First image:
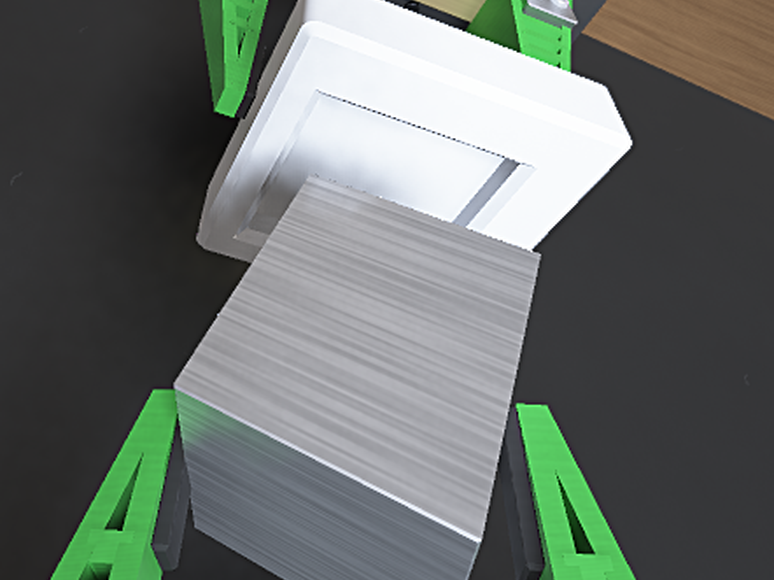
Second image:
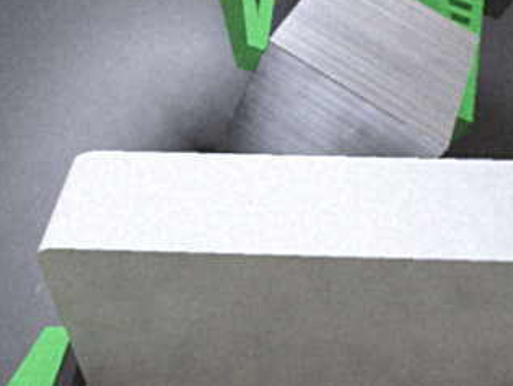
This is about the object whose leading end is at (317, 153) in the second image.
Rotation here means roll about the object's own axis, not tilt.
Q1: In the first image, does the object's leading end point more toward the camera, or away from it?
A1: Away
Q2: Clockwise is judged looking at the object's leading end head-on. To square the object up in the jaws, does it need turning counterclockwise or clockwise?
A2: Clockwise
